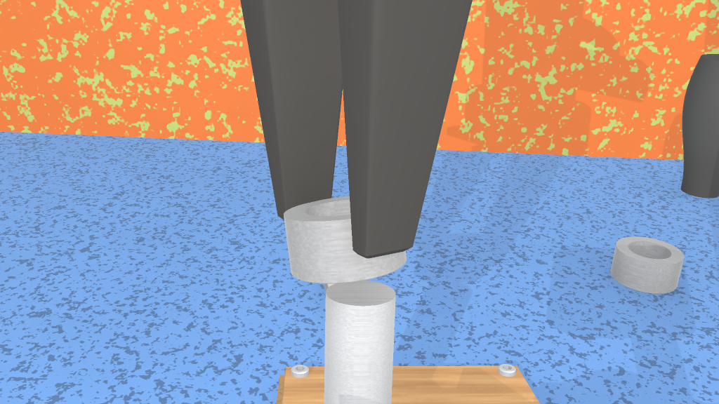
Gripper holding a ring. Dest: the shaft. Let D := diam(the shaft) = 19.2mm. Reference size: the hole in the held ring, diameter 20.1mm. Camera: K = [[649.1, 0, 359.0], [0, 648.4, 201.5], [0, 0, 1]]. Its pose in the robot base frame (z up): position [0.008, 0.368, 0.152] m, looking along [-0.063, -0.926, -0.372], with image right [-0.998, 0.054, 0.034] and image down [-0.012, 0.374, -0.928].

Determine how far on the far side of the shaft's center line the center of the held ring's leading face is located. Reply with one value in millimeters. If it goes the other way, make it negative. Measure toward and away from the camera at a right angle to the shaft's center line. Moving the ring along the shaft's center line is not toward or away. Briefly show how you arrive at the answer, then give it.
Leading end at [348, 265], shaft at [360, 292]
Gap along the axis ≈ 8.2 mm
Pushed straight on, it lands at [348, 294]
Its miss has a component of 1.9 px nearer to the camera
Scale that way ≈ 1.35 px/mm
Offset = 1.9 / 1.35 = 1.4 mm
So: -1.4
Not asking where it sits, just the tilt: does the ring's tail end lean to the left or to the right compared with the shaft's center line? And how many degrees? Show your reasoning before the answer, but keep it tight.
Leading end at [348, 265]
10 mm back along its center line: [344, 229]
If it were straight, that would be at [349, 229]
The difference has a component of 4.9 px to the left
At about 3.76 px/mm, that's 4.9 / 3.76 = 1.3 mm
Its tail end leans asin(1.3 / 10) = 7° that way, so its leading end points to the right
So: 7° left
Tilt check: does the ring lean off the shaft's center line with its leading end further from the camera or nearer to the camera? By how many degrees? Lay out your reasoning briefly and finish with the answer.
Leading end at [348, 265]
10 mm back along its center line: [344, 229]
If it were straight, that would be at [349, 229]
The difference has a component of 0.5 px further from the camera
At about 1.03 px/mm, that's 0.5 / 1.03 = 0.5 mm
Its tail end leans asin(0.5 / 10) = 3° that way, so its leading end points nearer to the camera
So: 3° nearer
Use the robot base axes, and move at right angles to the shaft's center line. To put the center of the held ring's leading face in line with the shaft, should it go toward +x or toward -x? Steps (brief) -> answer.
Move to the right ≈ 3.4 mm, along [-1.00, 0.06, 0.01]
Move further from the camera ≈ 1.4 mm, along [-0.06, -0.99, -0.15]
x: 3.4 × -1.0 + 1.4 × -0.06 = -3.5 mm
So: -x
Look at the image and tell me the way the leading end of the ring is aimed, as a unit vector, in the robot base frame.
[-0.13, 0.20, -0.97]
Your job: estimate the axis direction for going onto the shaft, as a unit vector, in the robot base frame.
[0.00, 0.15, -0.99]
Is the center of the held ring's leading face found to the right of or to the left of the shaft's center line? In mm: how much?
3.4 mm left
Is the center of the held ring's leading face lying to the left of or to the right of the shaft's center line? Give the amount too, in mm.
3.4 mm left
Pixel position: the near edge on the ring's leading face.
[347, 283]
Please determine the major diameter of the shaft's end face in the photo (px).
70
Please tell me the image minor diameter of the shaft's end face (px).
26
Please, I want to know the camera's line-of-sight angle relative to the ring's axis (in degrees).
74
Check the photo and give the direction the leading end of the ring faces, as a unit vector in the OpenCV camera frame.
[0.10, 0.98, 0.19]
